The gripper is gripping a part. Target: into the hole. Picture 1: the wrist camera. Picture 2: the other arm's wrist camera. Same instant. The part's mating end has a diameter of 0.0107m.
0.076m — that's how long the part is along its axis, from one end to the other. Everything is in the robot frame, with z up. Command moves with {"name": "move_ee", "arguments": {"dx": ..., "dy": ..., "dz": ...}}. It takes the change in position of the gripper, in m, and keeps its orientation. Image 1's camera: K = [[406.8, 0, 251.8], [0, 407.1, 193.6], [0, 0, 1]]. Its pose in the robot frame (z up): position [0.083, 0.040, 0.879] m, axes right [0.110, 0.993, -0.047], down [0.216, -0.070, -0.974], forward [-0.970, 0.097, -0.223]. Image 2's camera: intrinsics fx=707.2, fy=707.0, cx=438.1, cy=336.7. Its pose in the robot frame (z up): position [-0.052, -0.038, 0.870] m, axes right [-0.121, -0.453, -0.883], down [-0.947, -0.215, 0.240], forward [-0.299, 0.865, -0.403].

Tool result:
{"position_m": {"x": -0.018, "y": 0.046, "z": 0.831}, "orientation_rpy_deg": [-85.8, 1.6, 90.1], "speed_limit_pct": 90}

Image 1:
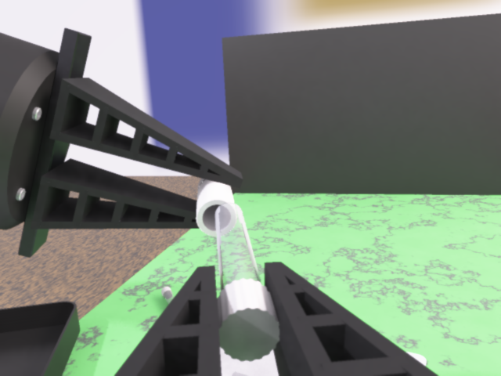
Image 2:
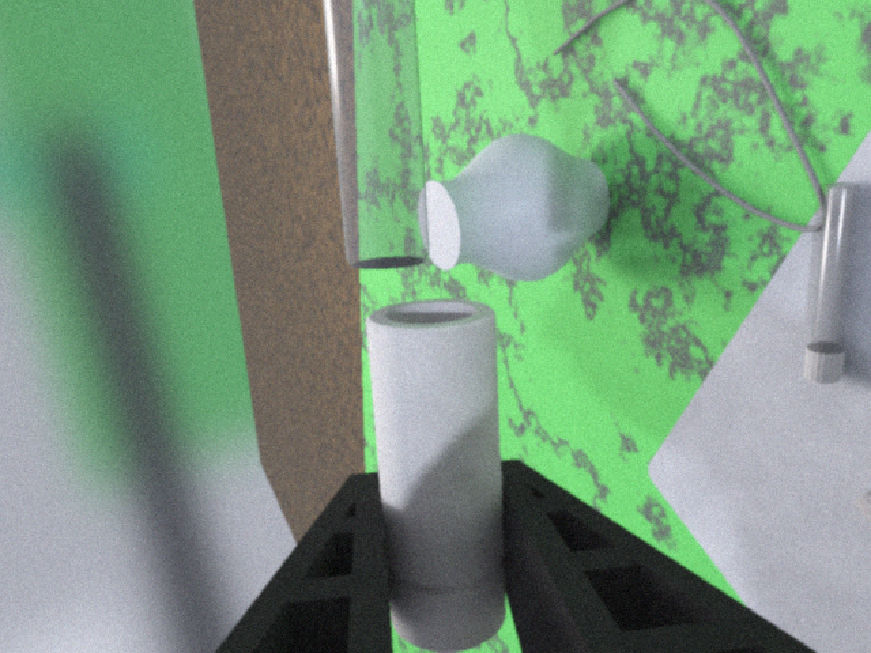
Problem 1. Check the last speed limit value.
90%
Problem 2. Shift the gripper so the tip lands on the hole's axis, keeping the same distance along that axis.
{"name": "move_ee", "arguments": {"dx": 0.000, "dy": -0.005, "dz": -0.003}}
